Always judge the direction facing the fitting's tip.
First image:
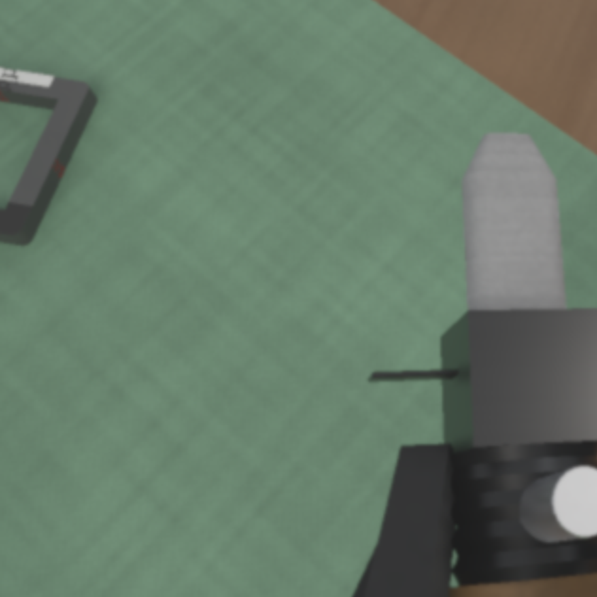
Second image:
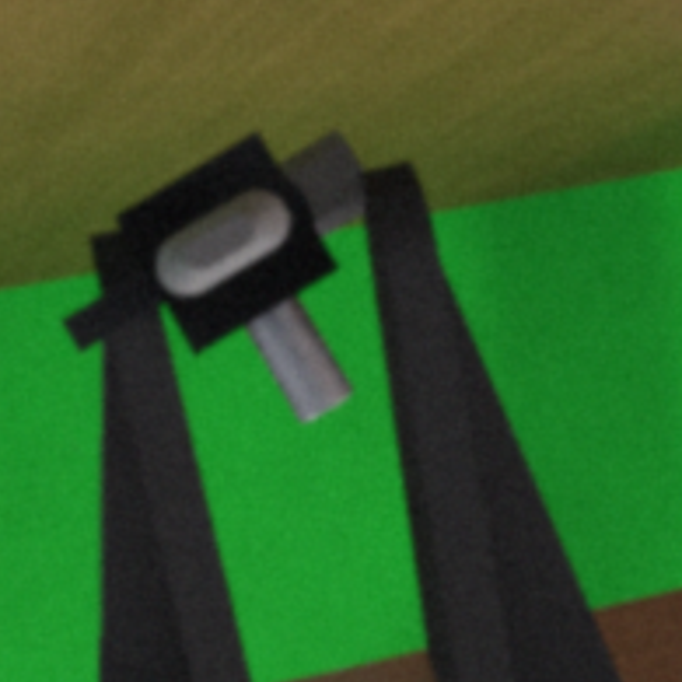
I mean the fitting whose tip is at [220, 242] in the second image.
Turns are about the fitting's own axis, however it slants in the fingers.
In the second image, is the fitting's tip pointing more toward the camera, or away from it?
Toward

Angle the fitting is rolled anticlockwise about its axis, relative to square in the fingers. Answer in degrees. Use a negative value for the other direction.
17

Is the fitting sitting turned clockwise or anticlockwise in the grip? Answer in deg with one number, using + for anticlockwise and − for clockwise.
17
